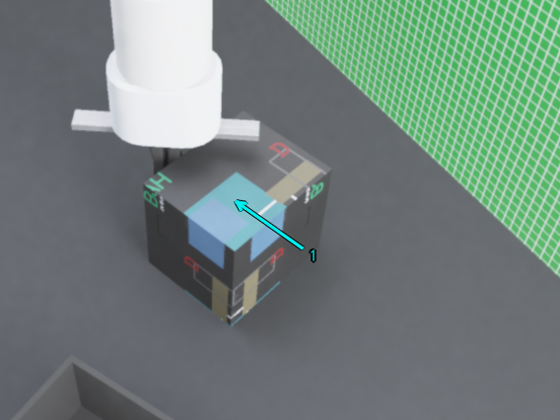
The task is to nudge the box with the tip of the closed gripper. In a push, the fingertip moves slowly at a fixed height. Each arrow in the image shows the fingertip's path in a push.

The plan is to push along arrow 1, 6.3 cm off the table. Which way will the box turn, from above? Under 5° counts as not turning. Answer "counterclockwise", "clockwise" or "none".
none
